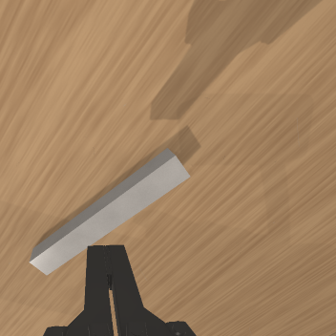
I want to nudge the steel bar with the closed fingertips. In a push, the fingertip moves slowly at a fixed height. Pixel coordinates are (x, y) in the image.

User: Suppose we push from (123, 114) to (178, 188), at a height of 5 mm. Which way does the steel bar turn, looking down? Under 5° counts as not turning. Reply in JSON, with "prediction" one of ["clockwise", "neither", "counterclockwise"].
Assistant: {"prediction": "clockwise"}
